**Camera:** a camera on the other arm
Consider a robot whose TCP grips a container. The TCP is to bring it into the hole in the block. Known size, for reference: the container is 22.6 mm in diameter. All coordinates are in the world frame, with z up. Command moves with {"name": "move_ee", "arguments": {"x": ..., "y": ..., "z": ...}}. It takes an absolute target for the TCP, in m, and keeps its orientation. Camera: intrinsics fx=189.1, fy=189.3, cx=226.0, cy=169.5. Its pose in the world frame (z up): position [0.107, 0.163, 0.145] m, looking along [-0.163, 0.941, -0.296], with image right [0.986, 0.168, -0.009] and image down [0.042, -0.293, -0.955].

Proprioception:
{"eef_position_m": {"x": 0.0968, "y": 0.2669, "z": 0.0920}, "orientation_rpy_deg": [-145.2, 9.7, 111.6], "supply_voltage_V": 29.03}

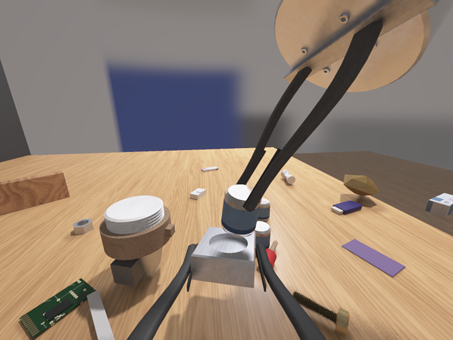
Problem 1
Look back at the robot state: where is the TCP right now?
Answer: {"x": 0.0968, "y": 0.2669, "z": 0.0920}
